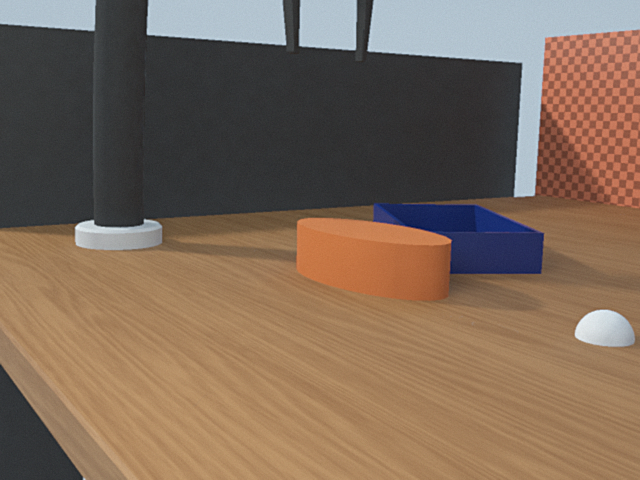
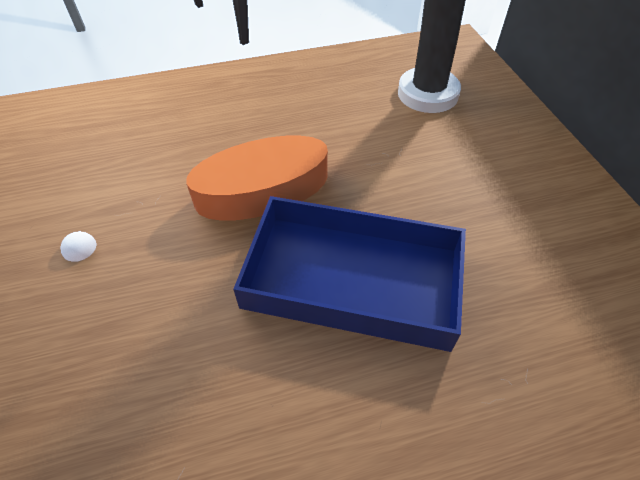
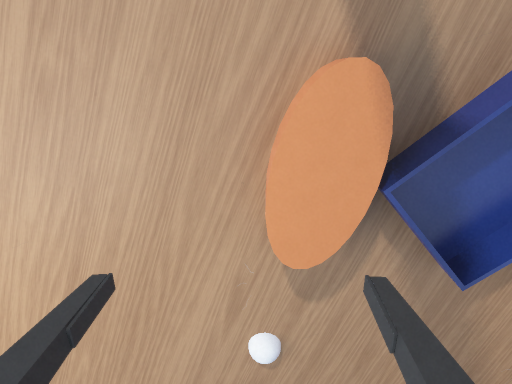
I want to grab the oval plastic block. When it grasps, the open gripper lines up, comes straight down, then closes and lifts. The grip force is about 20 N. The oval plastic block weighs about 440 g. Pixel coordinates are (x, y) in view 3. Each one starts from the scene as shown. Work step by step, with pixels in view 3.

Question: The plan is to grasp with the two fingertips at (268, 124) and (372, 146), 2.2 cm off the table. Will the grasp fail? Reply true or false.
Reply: Way in: a finger hits the oval plastic block at (381, 157).
Answer: true

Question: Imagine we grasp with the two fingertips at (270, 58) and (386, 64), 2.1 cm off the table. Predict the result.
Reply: Way in: clear.
The fingers overlap it by 2.3 cm from their tips.
They meet a corner or a slope.
That's too steep for friction to hold.
Answer: It slips out as the fingers close.
